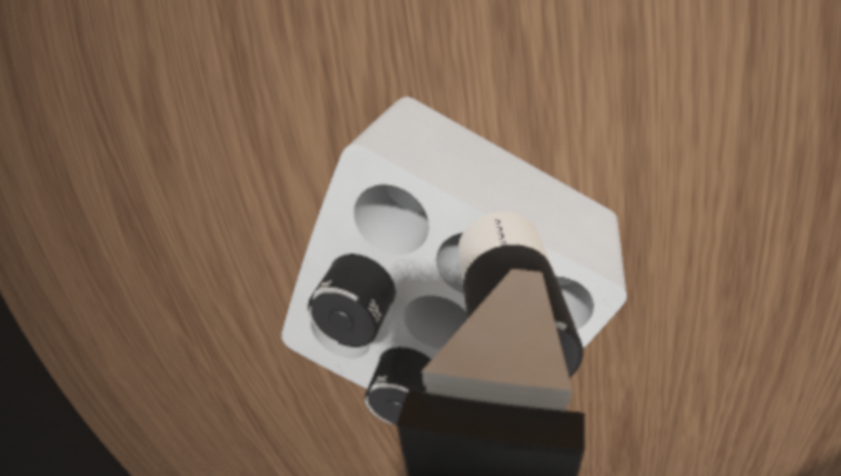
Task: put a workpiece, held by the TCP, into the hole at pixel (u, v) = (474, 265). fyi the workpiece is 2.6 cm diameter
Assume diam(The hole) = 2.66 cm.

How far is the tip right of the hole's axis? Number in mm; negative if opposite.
+6.4
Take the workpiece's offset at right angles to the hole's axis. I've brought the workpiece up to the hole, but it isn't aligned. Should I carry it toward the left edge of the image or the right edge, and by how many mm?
The left edge, 6.4 mm
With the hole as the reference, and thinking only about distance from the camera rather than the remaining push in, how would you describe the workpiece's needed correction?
Further from the camera
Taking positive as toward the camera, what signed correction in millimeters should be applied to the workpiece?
-13.1 mm
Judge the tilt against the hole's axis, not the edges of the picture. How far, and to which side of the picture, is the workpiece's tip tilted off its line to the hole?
15° to the left
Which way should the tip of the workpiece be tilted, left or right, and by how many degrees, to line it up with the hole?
Right, 15 degrees
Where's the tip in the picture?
(500, 247)
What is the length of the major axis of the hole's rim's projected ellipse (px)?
80 px
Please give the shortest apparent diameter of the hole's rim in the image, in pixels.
63 px
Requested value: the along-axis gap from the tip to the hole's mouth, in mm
5.0 mm
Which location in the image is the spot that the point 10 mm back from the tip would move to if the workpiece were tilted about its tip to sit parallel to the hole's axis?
(495, 266)
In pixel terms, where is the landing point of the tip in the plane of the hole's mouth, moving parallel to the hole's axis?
(502, 239)
